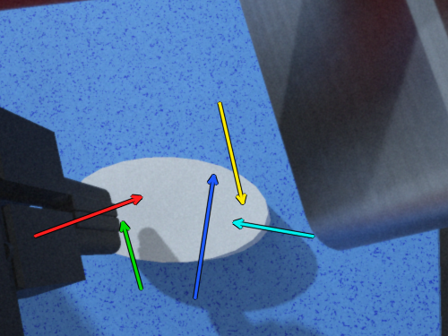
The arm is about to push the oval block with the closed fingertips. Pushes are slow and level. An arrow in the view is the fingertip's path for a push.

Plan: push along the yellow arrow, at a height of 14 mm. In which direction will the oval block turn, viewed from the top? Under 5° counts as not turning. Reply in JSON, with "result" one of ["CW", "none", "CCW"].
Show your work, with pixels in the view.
The push goes from (219, 103) to (242, 202).
In the view, it goes mostly down.
The center of mass is at (177, 212).
The push's line passes right of the center of mass.
Pushing down, right of the center of mass, turns it clockwise.
Answer: {"result": "CW"}
